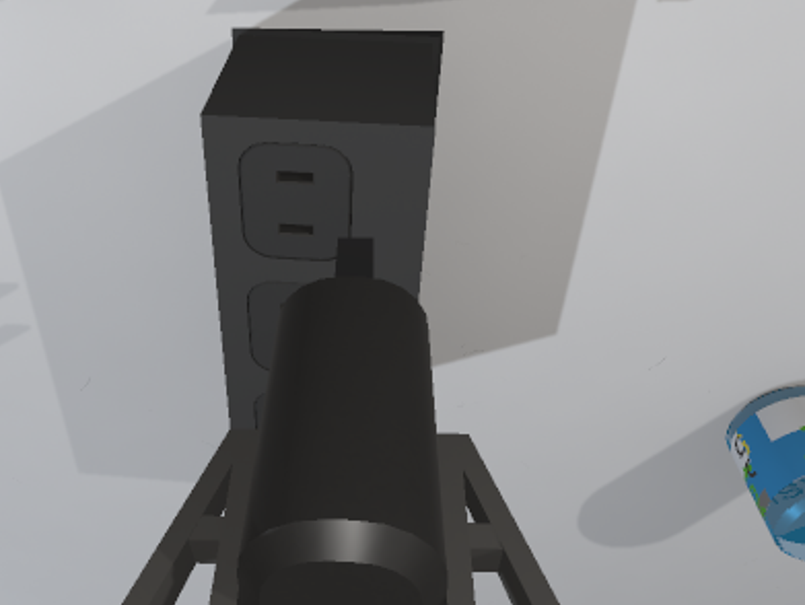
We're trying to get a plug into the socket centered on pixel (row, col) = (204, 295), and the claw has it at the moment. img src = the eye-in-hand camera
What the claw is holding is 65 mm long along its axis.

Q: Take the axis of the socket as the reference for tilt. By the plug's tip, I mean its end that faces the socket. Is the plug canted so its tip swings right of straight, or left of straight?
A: Left
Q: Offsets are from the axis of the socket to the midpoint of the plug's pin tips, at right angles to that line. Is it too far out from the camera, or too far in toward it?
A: Too far in toward the camera, 1.9 mm.
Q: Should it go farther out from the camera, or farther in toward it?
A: Farther out from the camera, 1.9 mm.
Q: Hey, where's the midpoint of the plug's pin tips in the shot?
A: (356, 268)
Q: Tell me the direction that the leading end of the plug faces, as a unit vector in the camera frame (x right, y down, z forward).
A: [0.05, -0.55, 0.83]
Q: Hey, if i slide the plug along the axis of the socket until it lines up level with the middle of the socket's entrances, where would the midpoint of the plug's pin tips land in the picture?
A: (362, 207)
